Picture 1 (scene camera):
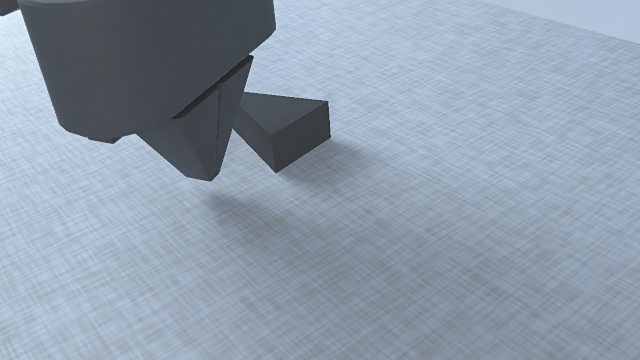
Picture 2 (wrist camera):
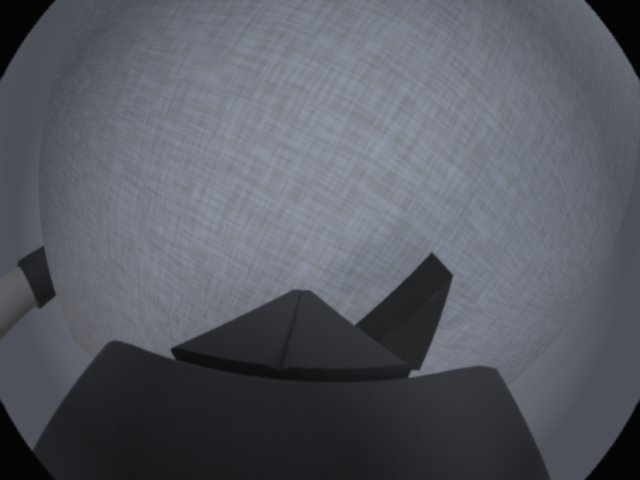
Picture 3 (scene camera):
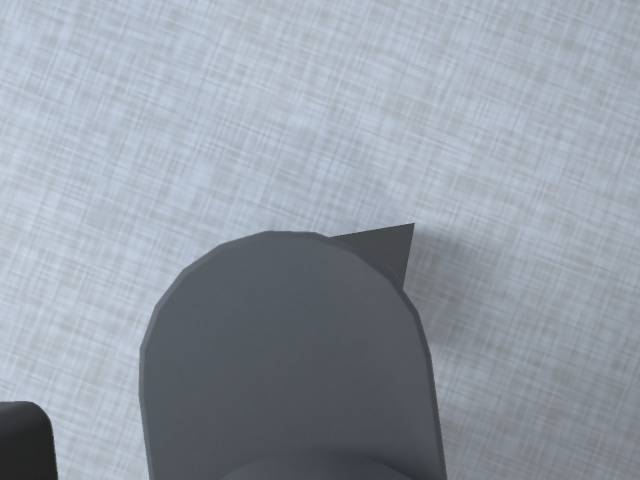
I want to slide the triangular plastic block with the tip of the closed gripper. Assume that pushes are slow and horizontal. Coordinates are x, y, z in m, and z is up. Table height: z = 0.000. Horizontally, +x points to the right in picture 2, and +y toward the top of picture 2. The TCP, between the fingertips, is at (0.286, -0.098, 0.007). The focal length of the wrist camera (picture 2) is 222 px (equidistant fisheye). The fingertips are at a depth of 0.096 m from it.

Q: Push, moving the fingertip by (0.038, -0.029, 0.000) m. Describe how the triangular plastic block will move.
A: It slides, and turns counterclockwise by about 45° (seen from above).
